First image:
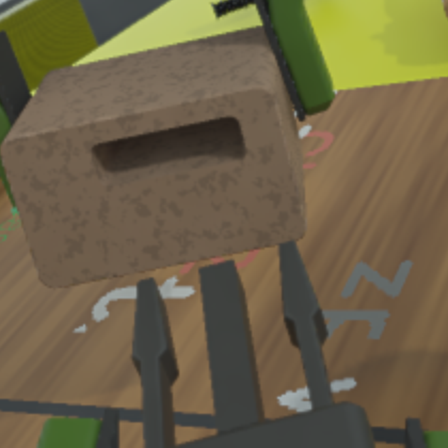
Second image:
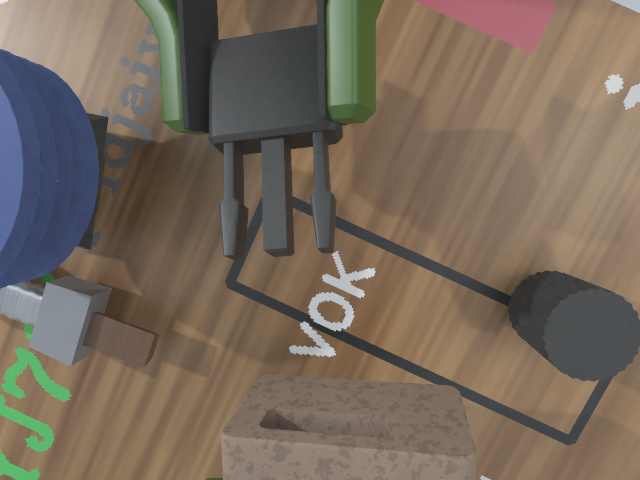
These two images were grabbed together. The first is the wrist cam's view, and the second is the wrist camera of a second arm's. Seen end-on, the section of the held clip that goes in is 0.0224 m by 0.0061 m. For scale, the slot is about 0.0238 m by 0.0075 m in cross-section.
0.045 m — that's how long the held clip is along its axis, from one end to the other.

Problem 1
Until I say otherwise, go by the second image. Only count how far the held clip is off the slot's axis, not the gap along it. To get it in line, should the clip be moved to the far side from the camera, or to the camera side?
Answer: To the camera side, 6.3 mm.
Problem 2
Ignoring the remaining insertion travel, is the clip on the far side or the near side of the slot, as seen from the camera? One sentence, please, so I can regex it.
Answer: It is on the far side.
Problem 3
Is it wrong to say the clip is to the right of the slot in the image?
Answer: Yes
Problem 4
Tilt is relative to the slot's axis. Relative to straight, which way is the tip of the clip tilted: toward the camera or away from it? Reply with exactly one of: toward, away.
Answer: toward
